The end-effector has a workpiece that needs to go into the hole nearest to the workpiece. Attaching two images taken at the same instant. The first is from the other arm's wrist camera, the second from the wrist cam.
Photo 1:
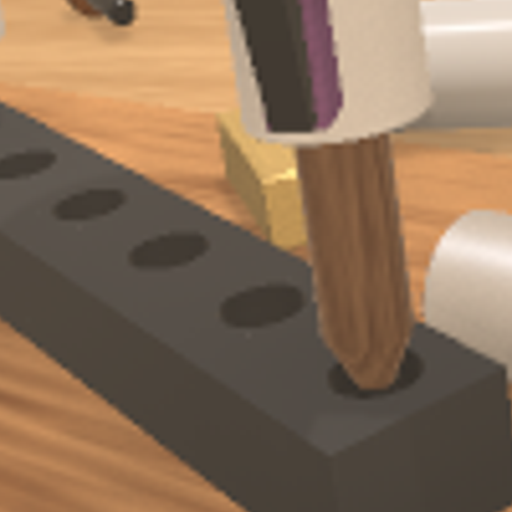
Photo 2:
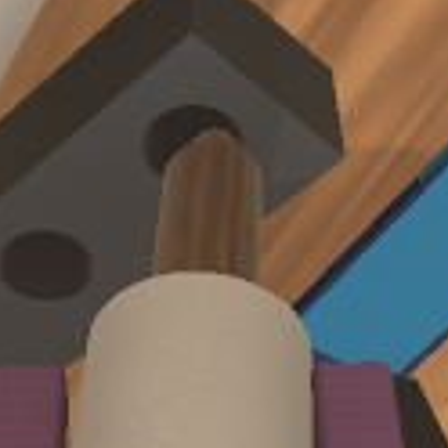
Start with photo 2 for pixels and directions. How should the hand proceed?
Swing the workpiece's rear end 4.1 deg to the right, pivoting on its tip. Move the workpiece 2.8 mm to the left. Then guide it straight in.
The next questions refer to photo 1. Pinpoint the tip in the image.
(375, 380)
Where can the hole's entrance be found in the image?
(375, 372)
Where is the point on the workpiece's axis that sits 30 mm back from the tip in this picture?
(343, 154)
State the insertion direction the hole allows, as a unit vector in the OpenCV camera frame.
[0.14, 0.96, 0.26]
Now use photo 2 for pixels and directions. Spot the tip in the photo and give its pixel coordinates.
(216, 144)
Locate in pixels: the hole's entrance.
(193, 146)
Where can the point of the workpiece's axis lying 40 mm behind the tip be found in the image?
(197, 385)
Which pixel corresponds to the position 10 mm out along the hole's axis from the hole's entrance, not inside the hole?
(194, 198)
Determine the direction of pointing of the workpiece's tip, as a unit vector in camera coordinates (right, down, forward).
[0.05, -0.64, 0.76]
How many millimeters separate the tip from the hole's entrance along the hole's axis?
0.3 mm
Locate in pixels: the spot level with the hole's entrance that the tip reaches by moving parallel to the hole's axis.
(215, 142)
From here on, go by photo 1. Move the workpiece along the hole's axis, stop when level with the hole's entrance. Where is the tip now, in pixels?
(375, 383)
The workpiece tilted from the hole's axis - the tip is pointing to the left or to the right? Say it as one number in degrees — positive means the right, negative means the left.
-1.0
